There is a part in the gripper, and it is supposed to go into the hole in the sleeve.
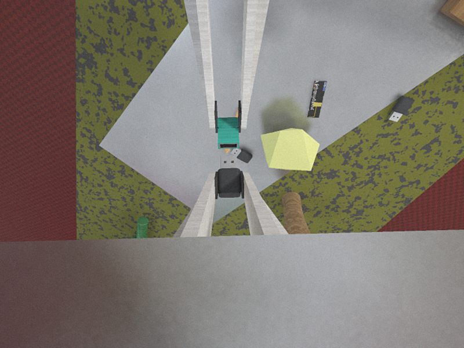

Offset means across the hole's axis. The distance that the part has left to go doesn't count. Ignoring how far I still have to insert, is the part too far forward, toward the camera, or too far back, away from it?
It's too far back.

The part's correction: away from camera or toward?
Toward the camera.
